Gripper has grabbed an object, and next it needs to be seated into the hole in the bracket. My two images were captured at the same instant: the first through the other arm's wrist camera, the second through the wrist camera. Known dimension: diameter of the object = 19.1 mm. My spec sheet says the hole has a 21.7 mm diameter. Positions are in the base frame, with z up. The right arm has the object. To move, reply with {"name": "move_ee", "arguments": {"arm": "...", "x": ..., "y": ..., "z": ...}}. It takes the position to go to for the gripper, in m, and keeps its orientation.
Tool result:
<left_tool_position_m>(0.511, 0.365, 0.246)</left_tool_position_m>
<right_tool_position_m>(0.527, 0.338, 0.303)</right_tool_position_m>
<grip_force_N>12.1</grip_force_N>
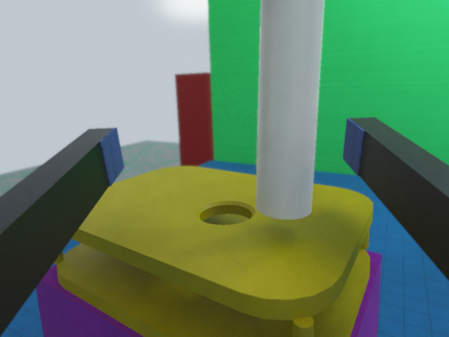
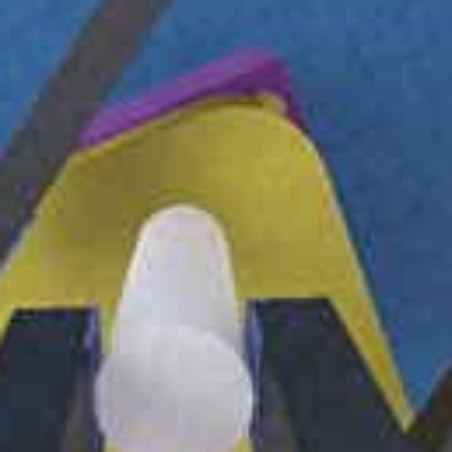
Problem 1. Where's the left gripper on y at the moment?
0.365 m
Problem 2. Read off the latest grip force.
12.1 N
